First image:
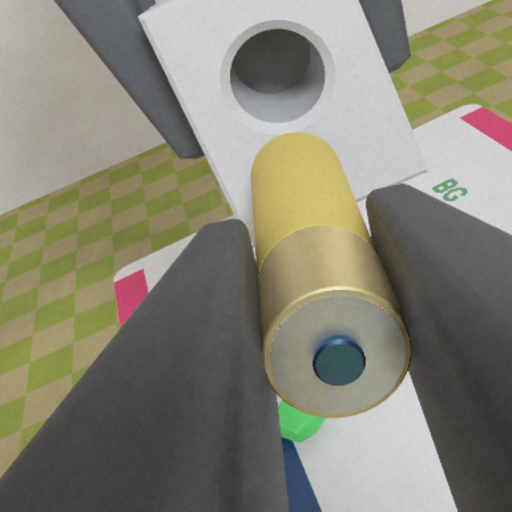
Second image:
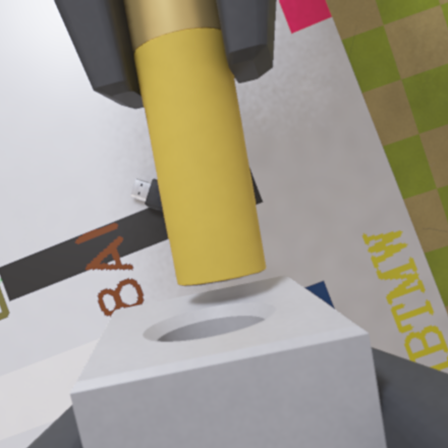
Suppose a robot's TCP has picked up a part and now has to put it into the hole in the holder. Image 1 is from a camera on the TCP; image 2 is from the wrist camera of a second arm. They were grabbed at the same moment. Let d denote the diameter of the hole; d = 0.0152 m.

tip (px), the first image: [296, 174]
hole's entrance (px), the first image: [278, 78]
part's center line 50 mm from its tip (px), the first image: [337, 356]
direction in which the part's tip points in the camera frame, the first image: [-0.03, -0.28, 0.96]
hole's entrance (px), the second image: [208, 320]
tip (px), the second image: [221, 278]
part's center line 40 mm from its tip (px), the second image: [175, 16]
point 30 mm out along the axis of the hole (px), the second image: [162, 92]
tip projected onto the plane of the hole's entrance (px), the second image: [225, 297]
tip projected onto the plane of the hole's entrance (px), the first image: [294, 169]
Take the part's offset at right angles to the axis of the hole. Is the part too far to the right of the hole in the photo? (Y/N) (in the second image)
Y
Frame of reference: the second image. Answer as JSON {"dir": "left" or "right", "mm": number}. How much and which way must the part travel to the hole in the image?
{"dir": "left", "mm": 3.1}
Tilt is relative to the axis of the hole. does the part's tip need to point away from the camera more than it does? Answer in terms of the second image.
yes
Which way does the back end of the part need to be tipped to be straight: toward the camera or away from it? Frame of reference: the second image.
The back end needs to be tipped toward the camera.
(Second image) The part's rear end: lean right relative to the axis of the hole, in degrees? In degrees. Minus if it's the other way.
1
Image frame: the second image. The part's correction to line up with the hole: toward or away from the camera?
Toward
